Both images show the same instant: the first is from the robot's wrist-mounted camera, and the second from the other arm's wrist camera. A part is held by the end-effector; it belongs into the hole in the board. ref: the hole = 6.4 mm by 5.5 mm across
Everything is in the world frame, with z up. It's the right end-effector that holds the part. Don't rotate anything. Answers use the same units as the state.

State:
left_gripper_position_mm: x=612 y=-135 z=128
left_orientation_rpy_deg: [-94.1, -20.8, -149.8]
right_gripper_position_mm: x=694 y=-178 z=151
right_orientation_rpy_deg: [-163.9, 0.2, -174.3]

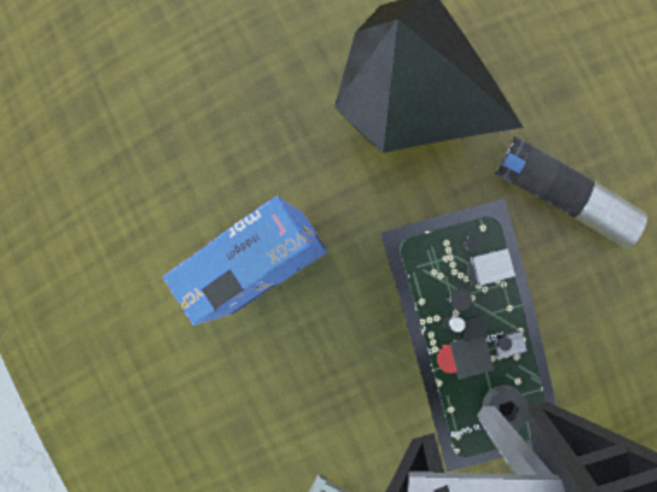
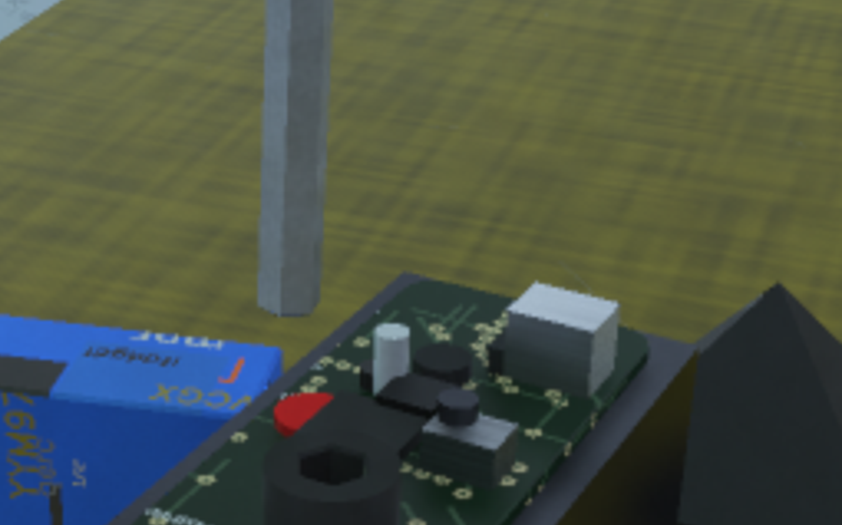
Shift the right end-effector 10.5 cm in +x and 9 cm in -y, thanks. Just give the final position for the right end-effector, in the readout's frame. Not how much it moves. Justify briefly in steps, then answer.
Now at x=694 y=-178 z=151
Move by x=105 y=-90 z=0
x: 694 + 105 = 799
y: -178 - 90 = -268
z: 151 + 0 = 151
Final answer: x=799 y=-268 z=151
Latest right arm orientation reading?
[-163.9, 0.2, -174.3]
